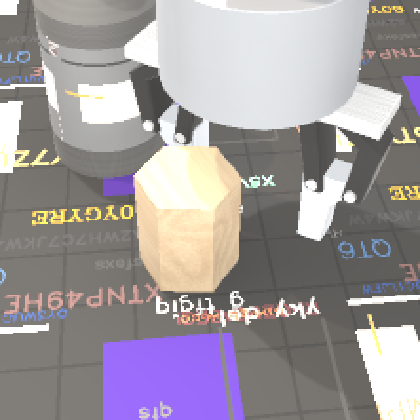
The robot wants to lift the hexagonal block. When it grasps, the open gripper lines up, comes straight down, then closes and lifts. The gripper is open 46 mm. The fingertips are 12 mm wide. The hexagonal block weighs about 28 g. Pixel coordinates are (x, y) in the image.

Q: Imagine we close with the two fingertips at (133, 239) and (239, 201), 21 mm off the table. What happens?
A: It's held firmly, and lifts cleanly.
